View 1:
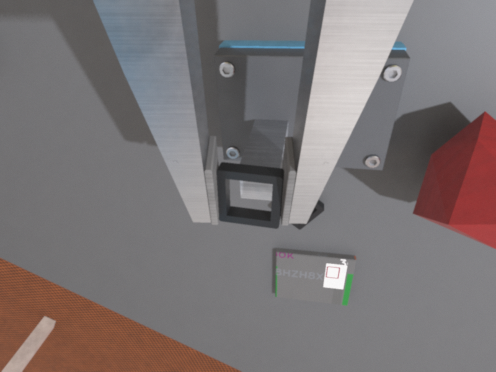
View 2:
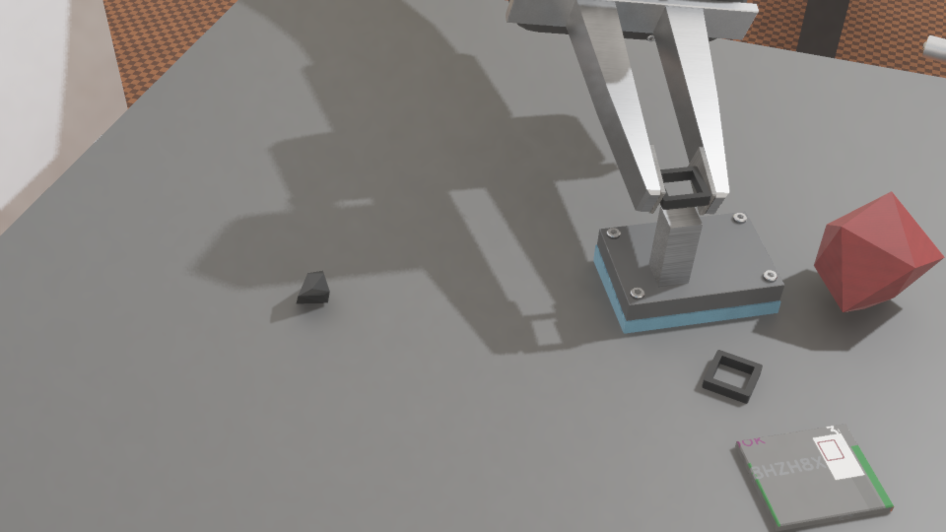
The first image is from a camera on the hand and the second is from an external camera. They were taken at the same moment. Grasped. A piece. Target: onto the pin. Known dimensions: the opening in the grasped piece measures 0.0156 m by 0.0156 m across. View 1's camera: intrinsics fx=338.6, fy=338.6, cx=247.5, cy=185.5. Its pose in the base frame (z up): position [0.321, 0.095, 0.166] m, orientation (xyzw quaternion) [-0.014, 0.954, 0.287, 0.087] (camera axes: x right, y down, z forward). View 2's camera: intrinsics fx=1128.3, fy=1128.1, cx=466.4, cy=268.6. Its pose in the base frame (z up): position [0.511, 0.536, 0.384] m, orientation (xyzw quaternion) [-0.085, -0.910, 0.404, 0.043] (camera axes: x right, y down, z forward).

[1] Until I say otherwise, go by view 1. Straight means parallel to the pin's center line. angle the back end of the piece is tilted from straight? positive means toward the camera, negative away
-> +2°

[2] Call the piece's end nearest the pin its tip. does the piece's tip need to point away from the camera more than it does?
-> no

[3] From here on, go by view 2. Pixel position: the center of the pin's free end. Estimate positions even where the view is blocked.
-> (681, 214)

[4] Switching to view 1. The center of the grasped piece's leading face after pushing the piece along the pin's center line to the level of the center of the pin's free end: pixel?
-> (255, 174)

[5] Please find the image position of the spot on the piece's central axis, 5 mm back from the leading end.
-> (248, 199)

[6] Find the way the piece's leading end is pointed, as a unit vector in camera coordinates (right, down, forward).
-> [0.19, -0.56, 0.80]

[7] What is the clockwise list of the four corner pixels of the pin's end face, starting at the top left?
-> (238, 166), (279, 169), (279, 201), (240, 198)

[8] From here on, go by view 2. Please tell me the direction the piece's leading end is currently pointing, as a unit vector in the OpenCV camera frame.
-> [0.00, 0.72, 0.69]

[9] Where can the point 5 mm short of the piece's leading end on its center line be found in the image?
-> (680, 184)

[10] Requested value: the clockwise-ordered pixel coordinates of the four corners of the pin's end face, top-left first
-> (660, 205), (691, 201), (702, 224), (670, 228)

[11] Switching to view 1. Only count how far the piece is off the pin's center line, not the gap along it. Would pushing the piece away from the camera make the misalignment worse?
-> No

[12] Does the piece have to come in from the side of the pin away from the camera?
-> No

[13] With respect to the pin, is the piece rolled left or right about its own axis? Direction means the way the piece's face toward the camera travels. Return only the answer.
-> Right

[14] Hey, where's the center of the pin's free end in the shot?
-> (259, 184)

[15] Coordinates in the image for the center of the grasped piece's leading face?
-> (251, 191)

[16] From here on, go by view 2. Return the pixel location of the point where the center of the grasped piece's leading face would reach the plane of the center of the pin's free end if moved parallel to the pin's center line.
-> (675, 208)

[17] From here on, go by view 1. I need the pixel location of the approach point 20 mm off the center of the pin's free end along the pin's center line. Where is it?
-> (250, 220)

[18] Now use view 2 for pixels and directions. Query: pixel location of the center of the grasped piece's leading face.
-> (679, 192)

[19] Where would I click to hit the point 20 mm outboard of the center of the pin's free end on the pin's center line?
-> (688, 181)

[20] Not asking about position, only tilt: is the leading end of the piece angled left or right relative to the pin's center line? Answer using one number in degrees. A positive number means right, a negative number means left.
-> +2

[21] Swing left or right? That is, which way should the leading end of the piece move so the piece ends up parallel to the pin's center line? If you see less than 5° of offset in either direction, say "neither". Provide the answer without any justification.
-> neither
